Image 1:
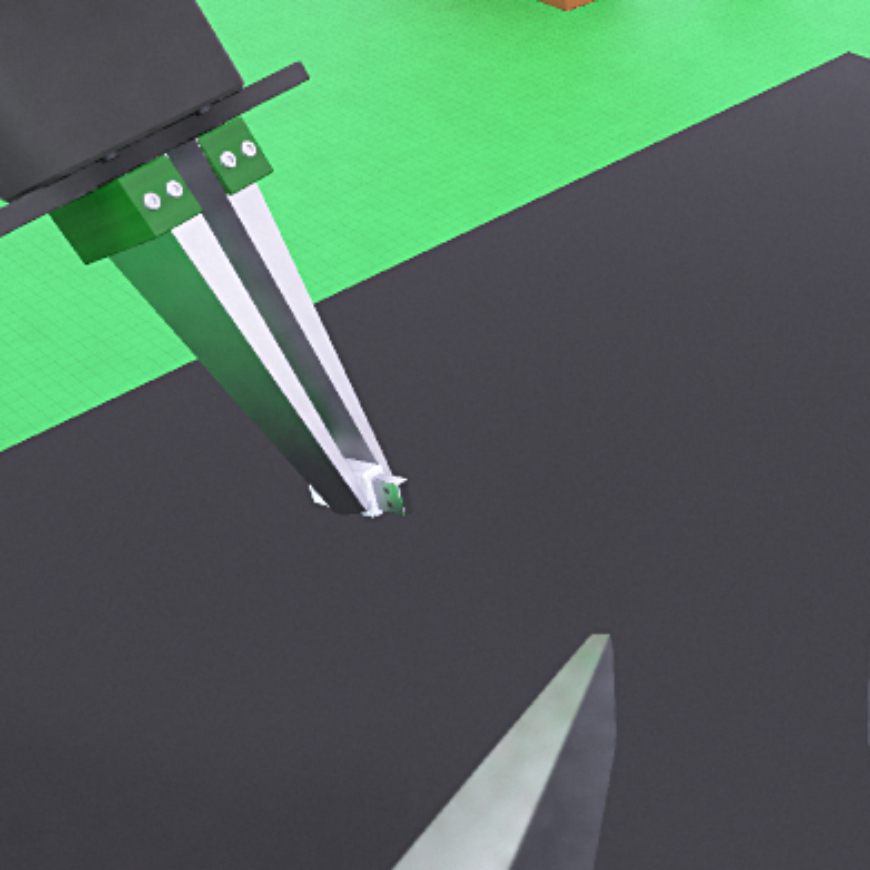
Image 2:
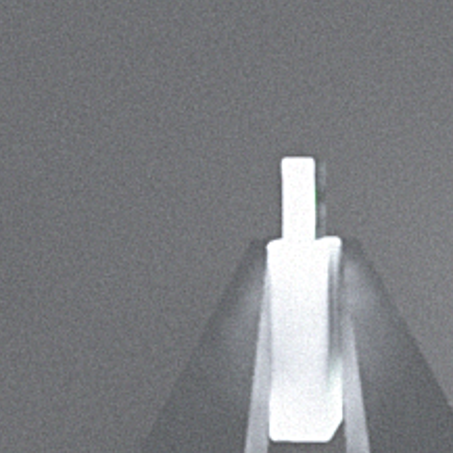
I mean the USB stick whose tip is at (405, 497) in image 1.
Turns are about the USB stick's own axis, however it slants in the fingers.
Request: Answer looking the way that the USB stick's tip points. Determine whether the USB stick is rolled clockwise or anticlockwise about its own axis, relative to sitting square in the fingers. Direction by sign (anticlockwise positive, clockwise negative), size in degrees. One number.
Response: 9
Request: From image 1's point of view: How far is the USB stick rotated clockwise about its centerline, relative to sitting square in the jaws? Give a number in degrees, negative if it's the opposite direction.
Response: 9
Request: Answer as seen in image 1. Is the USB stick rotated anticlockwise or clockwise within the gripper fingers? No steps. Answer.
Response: Clockwise
